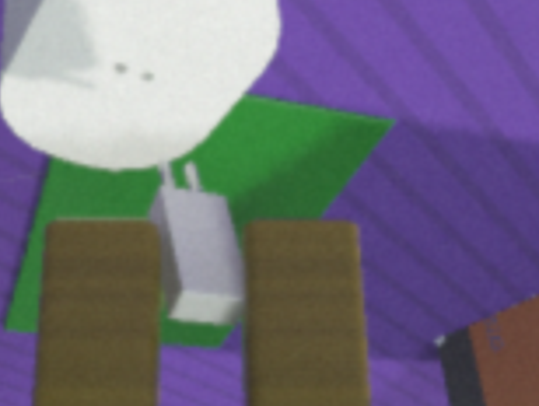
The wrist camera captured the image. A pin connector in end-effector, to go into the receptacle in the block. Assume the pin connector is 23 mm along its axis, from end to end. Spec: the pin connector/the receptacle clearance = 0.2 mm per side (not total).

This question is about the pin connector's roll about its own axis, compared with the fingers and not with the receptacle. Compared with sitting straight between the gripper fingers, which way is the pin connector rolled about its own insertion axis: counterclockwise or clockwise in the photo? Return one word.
clockwise
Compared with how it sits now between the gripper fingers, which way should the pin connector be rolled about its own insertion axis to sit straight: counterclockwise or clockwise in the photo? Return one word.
counterclockwise
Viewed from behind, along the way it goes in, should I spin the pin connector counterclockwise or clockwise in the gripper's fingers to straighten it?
counterclockwise
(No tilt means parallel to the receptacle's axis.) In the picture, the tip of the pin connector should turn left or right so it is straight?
right
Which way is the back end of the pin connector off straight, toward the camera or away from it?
Toward the camera, by 10.4°.
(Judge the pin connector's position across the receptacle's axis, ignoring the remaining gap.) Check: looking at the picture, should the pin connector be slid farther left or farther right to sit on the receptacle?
Farther left
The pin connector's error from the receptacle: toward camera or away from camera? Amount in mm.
Away from camera, 5.1 mm.
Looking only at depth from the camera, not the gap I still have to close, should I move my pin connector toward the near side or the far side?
Toward the near side.
